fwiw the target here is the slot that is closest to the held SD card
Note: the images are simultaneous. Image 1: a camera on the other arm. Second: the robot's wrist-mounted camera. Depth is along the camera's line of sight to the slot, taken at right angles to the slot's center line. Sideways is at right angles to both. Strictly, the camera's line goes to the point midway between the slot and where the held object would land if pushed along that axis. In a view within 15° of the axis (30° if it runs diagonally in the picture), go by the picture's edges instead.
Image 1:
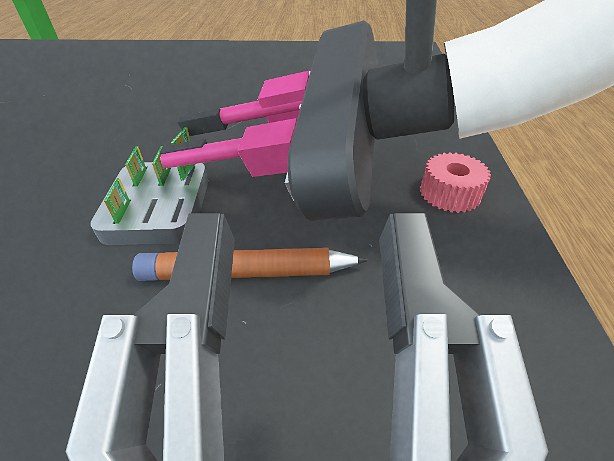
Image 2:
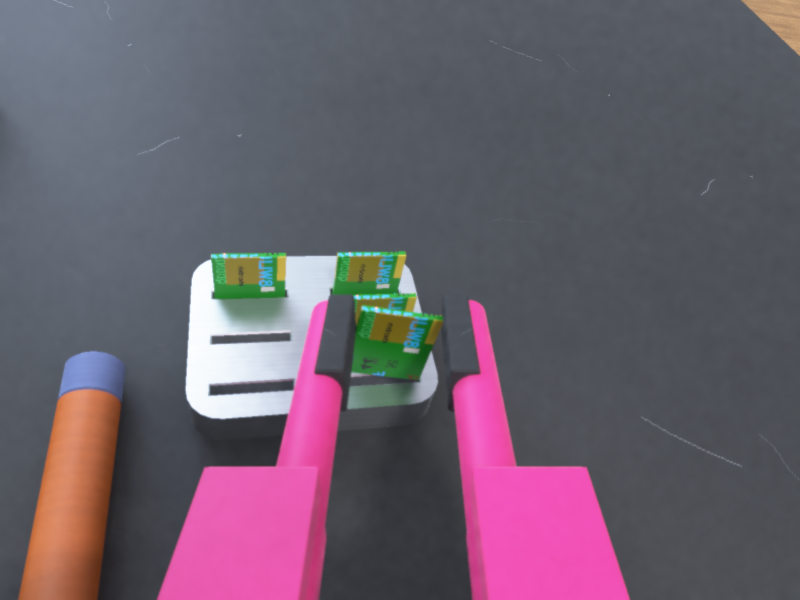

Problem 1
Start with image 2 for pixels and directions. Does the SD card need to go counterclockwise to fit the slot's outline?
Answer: Yes
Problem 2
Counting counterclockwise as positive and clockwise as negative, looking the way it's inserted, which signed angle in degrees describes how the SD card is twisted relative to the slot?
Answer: -10.6°
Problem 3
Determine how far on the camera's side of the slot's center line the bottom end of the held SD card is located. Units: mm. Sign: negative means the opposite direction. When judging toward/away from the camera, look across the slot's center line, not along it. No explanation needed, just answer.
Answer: -0.4
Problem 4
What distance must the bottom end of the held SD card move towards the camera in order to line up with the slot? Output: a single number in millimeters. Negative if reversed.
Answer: 0.4
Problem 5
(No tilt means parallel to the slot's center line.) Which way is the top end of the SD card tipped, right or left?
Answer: It's tipped right.
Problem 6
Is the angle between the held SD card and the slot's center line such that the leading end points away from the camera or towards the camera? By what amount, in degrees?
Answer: 0.1° away
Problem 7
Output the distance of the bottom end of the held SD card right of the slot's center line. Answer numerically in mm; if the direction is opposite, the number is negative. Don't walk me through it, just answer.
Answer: -0.1
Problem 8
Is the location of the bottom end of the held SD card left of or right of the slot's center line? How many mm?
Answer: 0.1 mm left
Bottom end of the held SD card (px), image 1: (188, 172)
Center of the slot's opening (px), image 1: (189, 175)
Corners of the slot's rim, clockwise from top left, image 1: (190, 165), (195, 165), (188, 184), (183, 184)
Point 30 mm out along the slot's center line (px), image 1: (180, 140)
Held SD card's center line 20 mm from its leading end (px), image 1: (182, 149)
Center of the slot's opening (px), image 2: (382, 378)
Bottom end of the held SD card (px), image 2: (382, 373)
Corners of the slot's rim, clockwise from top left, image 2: (342, 376), (418, 371), (420, 381), (344, 386)
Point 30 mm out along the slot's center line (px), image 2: (396, 322)
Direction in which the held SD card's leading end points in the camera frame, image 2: [-0.21, 0.64, 0.74]
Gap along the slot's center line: 2.4 mm
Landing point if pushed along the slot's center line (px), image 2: (381, 377)
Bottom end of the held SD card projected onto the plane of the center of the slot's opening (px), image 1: (189, 174)
